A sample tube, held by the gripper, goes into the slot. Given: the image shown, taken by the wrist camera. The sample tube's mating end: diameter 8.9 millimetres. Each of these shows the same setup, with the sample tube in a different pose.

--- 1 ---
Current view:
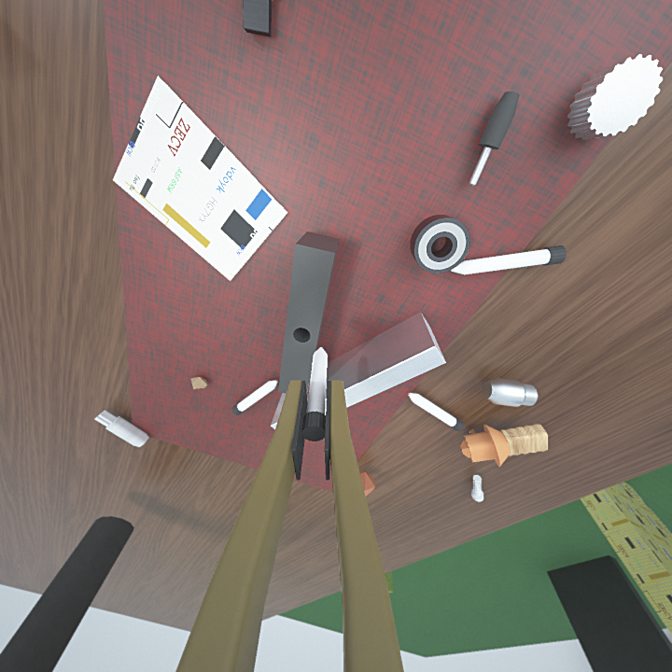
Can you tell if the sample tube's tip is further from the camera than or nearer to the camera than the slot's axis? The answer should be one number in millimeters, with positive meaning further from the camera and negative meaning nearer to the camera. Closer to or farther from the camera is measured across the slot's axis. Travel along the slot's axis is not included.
+1.2
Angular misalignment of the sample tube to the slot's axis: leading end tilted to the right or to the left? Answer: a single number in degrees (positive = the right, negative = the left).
-5
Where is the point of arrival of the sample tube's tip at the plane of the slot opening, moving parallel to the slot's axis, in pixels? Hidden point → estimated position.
(322, 343)

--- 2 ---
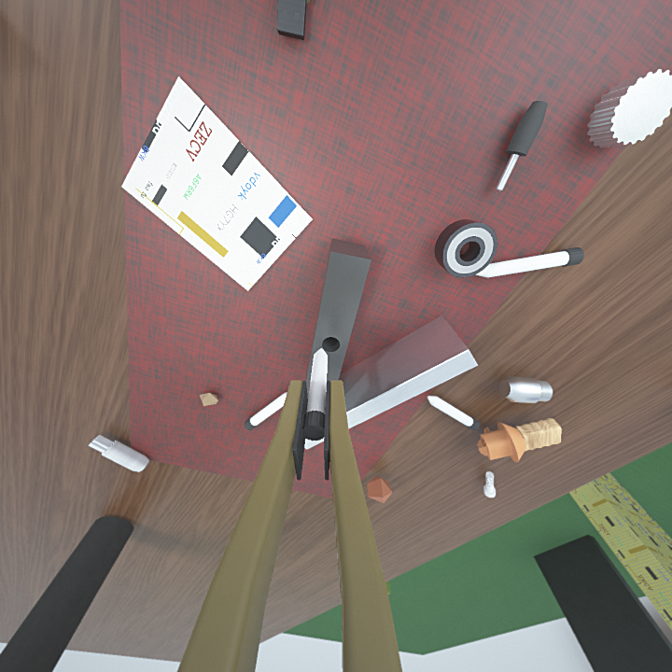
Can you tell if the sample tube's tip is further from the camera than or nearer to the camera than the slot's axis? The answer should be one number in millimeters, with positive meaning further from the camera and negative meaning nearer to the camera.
+4.3
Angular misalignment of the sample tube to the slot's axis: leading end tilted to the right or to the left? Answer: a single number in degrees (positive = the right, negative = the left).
0
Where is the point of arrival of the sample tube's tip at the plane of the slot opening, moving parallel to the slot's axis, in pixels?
(321, 349)

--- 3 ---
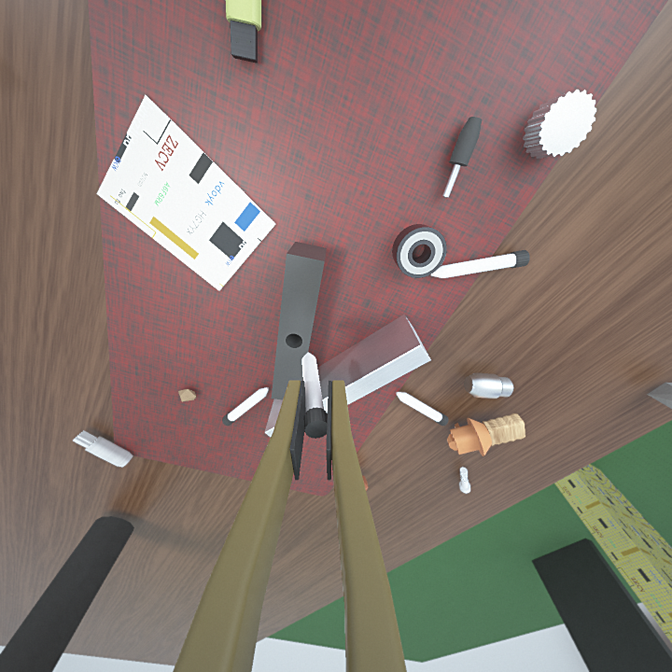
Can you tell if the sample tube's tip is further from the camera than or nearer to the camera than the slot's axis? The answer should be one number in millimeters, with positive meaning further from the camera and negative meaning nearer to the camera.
+0.6
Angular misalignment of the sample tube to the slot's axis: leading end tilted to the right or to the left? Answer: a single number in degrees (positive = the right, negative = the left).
-8
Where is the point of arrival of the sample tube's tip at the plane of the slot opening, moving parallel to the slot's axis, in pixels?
(309, 344)

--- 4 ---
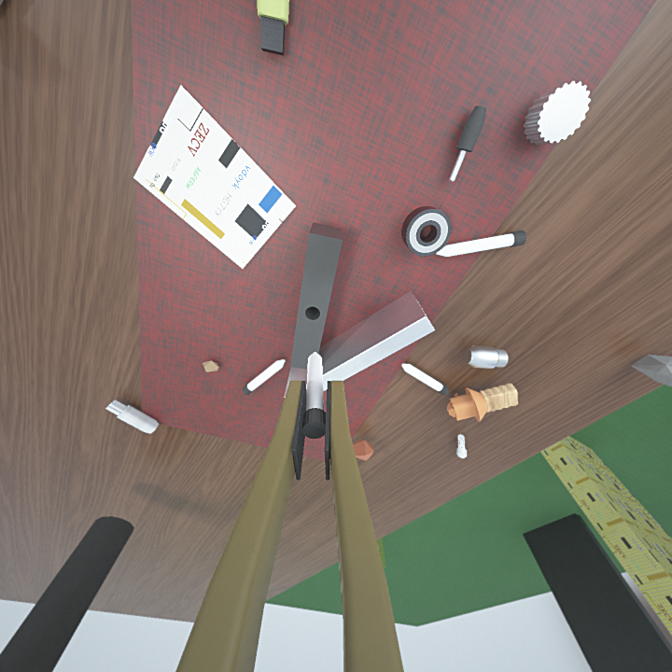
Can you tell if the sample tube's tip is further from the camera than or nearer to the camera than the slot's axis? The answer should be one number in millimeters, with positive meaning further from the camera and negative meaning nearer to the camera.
+7.7
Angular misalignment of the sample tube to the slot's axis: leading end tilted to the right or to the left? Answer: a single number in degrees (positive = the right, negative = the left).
-3
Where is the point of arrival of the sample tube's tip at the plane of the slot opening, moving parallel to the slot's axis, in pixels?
(318, 322)
